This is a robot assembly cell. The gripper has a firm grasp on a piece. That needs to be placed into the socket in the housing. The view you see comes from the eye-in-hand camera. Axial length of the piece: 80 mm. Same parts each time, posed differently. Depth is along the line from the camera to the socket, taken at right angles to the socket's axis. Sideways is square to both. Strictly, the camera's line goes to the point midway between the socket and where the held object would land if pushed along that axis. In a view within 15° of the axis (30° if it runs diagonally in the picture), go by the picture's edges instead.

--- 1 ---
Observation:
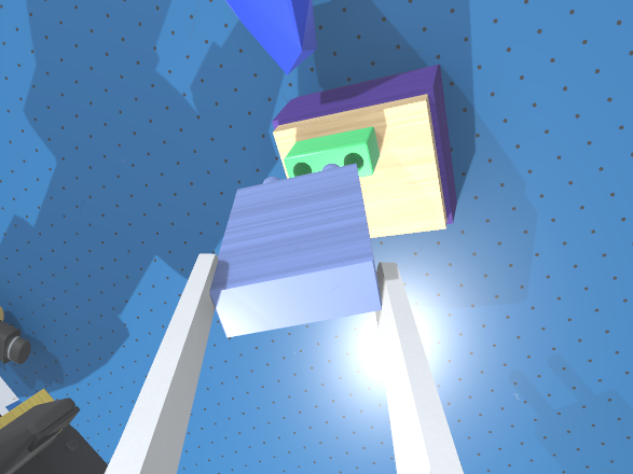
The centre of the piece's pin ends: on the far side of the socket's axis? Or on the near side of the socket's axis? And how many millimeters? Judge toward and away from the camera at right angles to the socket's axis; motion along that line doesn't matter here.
Near side, 4.5 mm

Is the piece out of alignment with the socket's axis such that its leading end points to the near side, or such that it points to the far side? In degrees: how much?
Far side, 9°

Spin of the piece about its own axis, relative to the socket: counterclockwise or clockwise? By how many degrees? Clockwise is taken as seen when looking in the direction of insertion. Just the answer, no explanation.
Clockwise, 3°
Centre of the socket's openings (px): (327, 167)
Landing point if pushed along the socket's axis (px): (319, 150)
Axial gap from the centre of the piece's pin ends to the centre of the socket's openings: 28.0 mm

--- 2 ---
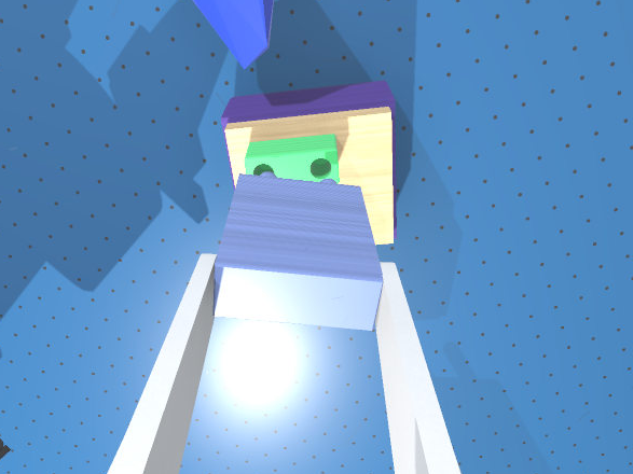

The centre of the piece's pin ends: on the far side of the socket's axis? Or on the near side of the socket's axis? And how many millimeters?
Far side, 0.2 mm

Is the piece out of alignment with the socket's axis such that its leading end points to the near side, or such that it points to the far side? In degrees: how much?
Far side, 2°

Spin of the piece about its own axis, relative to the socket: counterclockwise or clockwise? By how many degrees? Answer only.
Clockwise, 12°
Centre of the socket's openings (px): (292, 171)
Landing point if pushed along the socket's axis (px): (298, 172)
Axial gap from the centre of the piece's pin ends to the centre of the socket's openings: 11.6 mm

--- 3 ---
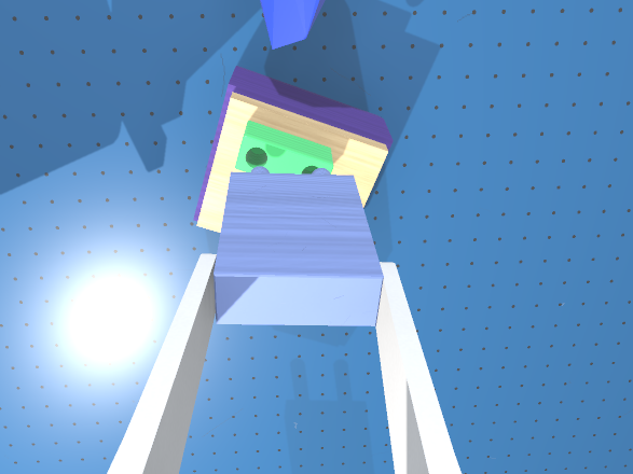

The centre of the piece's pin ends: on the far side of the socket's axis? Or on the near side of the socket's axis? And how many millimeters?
Near side, 0.9 mm

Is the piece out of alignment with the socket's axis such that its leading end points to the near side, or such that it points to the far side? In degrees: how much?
0°

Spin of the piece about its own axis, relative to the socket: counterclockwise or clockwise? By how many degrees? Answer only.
Counterclockwise, 16°
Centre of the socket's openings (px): (284, 167)
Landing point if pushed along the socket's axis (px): (290, 165)
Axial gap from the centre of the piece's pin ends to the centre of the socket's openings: 11.0 mm

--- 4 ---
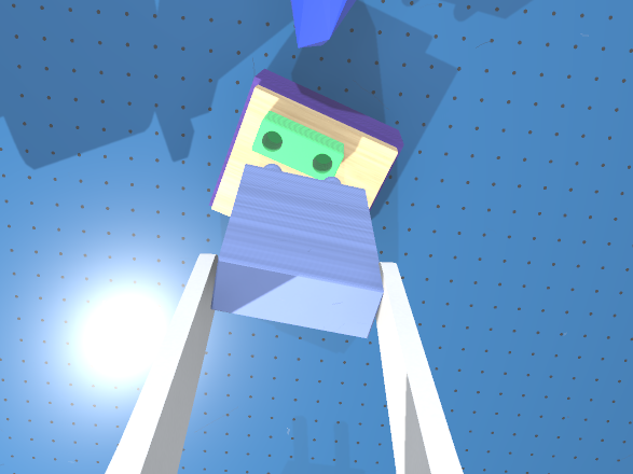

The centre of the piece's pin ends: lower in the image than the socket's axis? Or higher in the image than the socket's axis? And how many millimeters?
Lower, 3.0 mm

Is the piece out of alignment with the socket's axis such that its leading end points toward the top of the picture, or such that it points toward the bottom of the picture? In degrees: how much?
Up, 5°

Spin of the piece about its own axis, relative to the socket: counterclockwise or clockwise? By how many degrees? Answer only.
Counterclockwise, 10°
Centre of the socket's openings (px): (297, 152)
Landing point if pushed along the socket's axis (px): (306, 160)

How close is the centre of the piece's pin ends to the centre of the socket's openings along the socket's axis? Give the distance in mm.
Unclear from nearly end-on: roughly 16 to 41 mm. A look from the side would settle it.

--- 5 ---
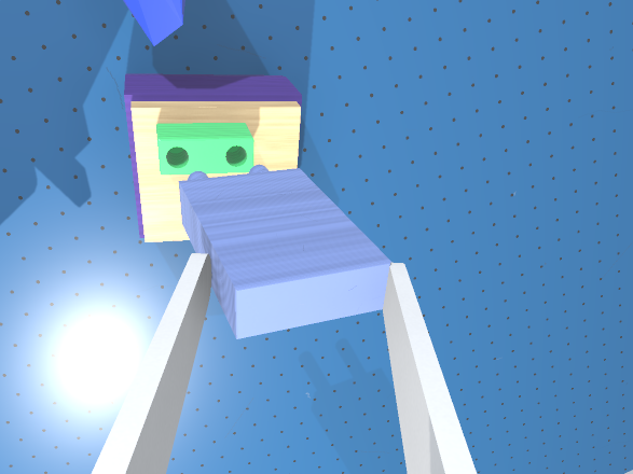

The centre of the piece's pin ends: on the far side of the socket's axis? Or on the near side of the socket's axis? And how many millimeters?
Far side, 2.5 mm

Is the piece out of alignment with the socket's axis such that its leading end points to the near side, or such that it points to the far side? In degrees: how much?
Near side, 3°

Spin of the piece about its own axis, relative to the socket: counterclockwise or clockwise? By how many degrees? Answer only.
Counterclockwise, 1°
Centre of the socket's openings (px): (207, 157)
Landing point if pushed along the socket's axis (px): (222, 159)
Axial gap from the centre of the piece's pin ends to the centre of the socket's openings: 17.6 mm

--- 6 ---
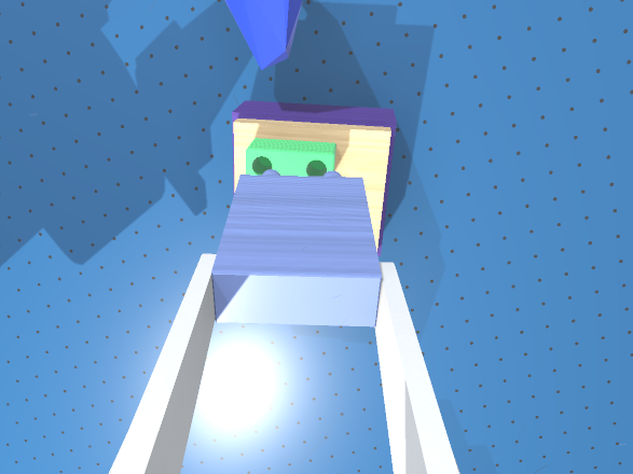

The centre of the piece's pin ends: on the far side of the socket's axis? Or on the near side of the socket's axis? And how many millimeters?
Near side, 4.9 mm

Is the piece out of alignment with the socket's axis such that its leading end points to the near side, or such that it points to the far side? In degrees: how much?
Near side, 3°

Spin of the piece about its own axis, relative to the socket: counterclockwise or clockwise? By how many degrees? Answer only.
Counterclockwise, 1°
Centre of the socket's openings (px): (289, 168)
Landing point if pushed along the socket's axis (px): (307, 162)
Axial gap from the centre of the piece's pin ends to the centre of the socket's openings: 23.1 mm

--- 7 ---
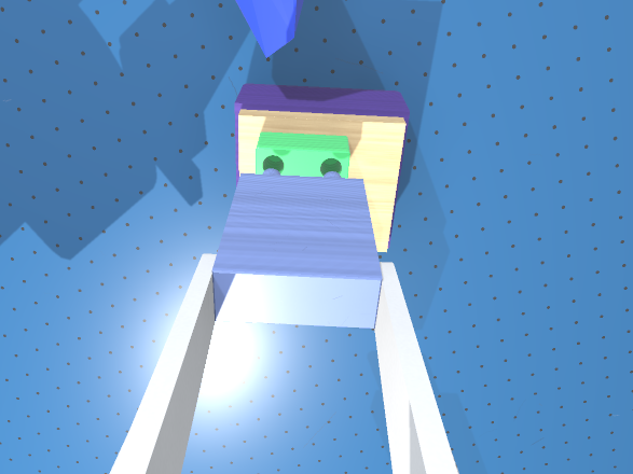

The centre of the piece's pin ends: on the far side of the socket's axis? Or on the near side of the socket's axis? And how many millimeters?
Far side, 0.2 mm

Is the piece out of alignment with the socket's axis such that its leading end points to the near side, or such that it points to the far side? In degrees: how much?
0°

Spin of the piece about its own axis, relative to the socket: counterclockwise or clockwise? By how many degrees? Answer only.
0°
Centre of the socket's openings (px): (302, 167)
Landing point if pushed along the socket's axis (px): (302, 167)
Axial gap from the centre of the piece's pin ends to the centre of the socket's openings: 11.6 mm

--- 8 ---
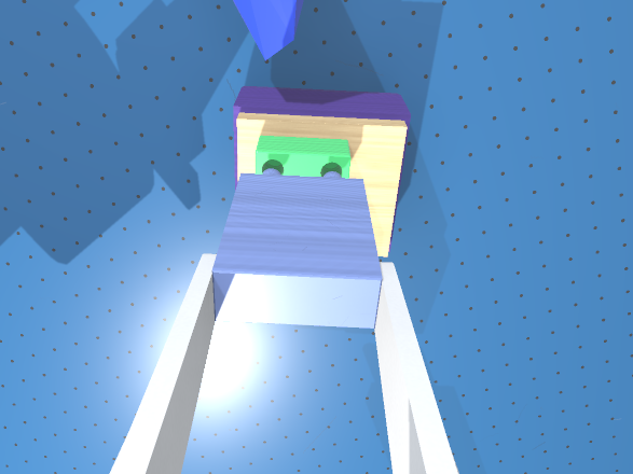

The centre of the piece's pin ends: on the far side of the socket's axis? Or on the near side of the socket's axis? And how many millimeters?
0.0 mm

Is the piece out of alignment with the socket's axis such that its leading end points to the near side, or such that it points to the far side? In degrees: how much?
0°

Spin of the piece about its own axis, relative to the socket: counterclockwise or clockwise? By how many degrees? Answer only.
0°
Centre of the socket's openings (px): (302, 171)
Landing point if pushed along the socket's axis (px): (302, 171)
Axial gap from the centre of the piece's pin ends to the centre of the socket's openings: 7.6 mm
